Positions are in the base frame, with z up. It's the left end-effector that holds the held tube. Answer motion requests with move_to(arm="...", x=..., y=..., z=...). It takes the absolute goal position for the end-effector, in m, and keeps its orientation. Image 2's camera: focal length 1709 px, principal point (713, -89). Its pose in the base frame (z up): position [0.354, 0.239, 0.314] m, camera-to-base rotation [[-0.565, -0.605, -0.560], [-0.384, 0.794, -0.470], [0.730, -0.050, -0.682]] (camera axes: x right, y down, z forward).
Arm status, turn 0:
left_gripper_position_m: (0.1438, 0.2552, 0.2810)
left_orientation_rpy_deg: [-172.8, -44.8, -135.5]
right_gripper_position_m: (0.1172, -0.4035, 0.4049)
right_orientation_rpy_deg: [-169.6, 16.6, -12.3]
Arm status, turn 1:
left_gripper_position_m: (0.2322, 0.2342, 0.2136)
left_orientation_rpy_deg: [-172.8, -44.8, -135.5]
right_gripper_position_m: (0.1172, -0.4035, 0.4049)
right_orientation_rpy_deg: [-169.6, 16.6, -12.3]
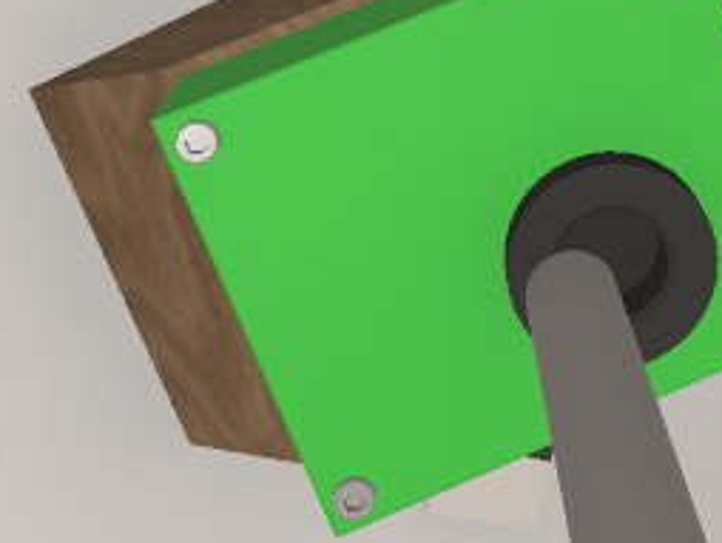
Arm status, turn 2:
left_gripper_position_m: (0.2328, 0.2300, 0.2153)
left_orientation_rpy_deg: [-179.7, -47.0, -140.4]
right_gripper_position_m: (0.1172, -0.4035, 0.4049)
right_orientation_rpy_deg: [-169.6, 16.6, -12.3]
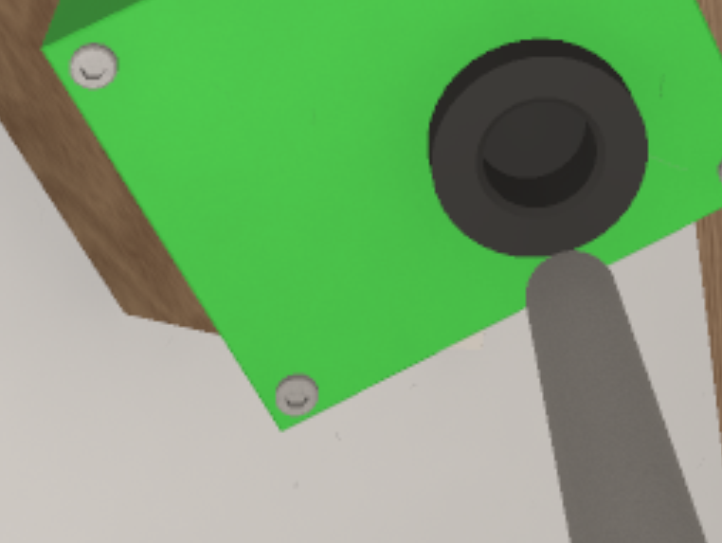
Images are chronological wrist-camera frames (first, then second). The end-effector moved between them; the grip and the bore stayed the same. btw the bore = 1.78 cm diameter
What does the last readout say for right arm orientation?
[-169.6, 16.6, -12.3]
